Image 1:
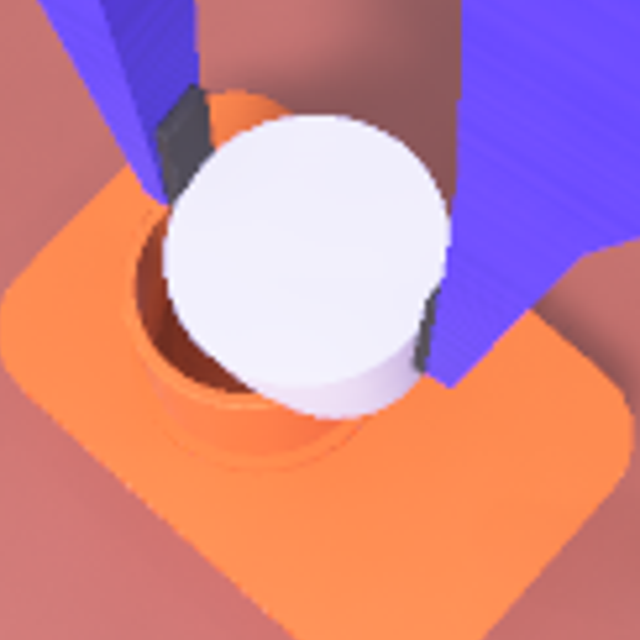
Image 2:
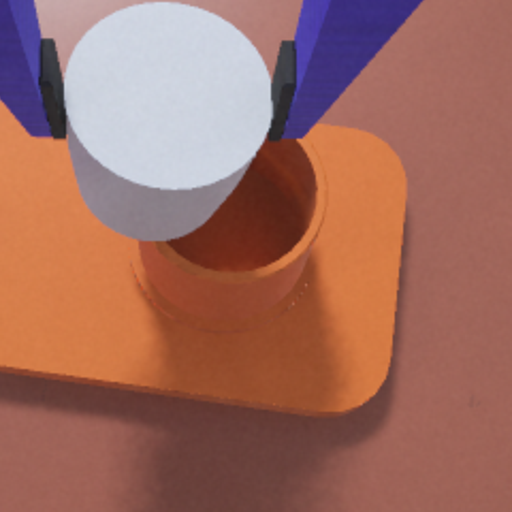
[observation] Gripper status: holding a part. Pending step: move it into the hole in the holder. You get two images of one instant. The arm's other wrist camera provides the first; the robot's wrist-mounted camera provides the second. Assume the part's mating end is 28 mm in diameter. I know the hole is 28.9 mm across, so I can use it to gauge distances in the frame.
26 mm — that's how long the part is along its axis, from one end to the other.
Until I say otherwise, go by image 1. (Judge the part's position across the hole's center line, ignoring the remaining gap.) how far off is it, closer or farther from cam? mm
closer, 8.6 mm
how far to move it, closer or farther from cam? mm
farther, 8.6 mm
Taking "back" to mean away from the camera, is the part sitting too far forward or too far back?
too far forward
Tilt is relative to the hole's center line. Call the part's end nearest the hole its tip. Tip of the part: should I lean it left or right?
Left.
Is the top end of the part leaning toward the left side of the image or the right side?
Left side
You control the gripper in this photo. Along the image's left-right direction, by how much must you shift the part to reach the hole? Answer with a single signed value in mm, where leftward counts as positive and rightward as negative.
+10.5 mm
